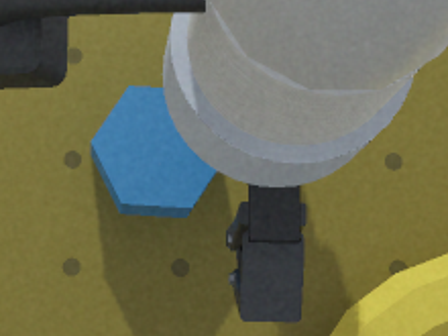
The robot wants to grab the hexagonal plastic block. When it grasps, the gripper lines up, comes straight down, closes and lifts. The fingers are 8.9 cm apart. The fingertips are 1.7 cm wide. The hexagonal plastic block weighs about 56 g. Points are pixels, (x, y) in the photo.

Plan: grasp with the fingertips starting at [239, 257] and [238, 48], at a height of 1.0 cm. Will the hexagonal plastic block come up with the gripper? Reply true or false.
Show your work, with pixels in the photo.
Way in: clear.
The fingers overlap it by 2.1 cm from their tips.
They meet a corner or a slope.
That's too steep for friction to hold.
Answer: false
